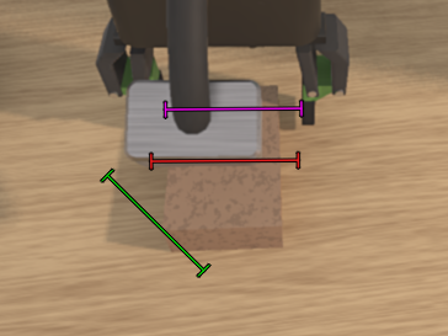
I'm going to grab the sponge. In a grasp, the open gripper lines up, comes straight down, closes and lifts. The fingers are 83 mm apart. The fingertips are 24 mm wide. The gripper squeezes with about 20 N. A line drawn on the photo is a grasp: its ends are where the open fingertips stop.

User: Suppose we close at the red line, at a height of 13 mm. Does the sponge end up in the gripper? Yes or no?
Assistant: Yes
